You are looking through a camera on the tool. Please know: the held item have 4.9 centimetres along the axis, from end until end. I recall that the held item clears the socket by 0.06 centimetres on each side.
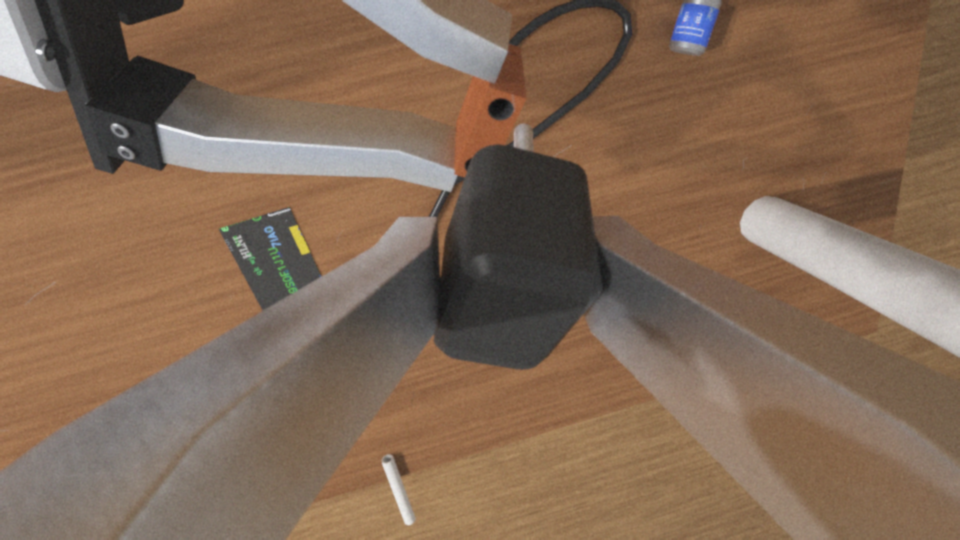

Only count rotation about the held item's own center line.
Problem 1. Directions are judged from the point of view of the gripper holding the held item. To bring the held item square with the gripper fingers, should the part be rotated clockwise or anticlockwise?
Anticlockwise
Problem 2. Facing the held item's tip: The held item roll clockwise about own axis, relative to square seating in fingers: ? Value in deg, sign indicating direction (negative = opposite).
-16
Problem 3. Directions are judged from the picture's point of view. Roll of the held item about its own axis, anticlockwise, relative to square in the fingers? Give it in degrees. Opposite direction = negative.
-16
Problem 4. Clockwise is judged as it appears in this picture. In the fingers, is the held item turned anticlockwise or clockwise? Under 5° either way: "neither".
Clockwise
